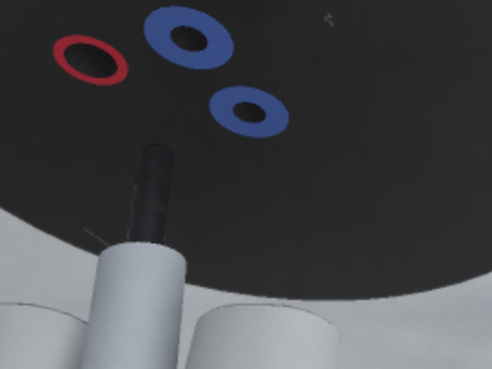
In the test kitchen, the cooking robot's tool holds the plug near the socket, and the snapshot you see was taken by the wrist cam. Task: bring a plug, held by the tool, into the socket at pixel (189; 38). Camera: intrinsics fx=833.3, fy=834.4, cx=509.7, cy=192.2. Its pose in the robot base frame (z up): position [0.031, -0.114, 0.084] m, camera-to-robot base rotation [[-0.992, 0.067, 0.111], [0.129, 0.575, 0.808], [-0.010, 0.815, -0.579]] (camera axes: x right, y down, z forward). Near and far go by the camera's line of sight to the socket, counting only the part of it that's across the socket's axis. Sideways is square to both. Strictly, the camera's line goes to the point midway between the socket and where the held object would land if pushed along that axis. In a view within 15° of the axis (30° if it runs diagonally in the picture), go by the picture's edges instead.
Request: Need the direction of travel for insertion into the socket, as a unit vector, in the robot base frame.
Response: [0.00, 0.00, -1.00]
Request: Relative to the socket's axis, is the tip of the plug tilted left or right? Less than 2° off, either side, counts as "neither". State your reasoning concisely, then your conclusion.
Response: Tip at [157, 149]
20 mm back along its center line: [136, 317]
If it were straight, that would be at [103, 316]
The difference has a component of 32.2 px right
At about 11.37 px/mm, that's 32.2 / 11.37 = 2.8 mm
Its back end leans asin(2.8 / 20) = 8° that way, so its tip points left
Answer: left
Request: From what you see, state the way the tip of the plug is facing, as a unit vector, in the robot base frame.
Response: [0.13, -0.06, -0.99]
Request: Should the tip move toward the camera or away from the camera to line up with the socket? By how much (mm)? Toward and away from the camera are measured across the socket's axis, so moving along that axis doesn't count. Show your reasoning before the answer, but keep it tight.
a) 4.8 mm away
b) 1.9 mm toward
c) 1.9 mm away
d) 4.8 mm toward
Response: Tip at [157, 149], socket at [189, 38]
Gap along the axis ≈ 12.5 mm
Pushed straight in, it lands at [184, 66]
Its miss has a component of 27.6 px away from the camera
Scale that way ≈ 5.7 px/mm
Offset = 27.6 / 5.7 = 4.8 mm
Answer: d
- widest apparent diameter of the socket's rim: 39 px
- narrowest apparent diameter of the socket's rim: 24 px
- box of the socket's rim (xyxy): [170, 25, 207, 51]
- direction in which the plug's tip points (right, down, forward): [-0.13, -0.83, 0.54]
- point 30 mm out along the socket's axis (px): [113, 270]
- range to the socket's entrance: 10.2 cm
